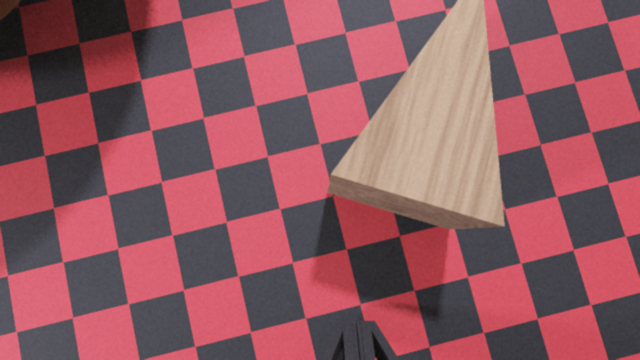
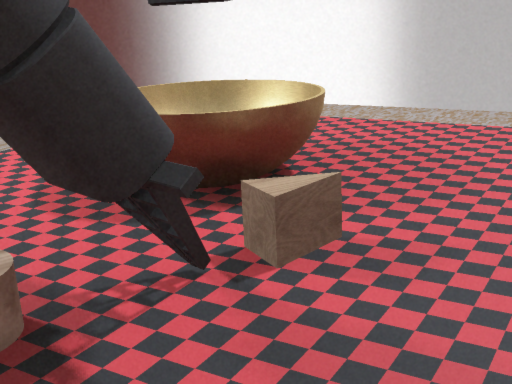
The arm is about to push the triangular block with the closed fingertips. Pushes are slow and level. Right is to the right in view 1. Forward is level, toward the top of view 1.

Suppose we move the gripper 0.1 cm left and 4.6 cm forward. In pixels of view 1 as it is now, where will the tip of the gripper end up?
(350, 158)

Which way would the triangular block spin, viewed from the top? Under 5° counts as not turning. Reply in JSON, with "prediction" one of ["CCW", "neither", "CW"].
{"prediction": "CW"}
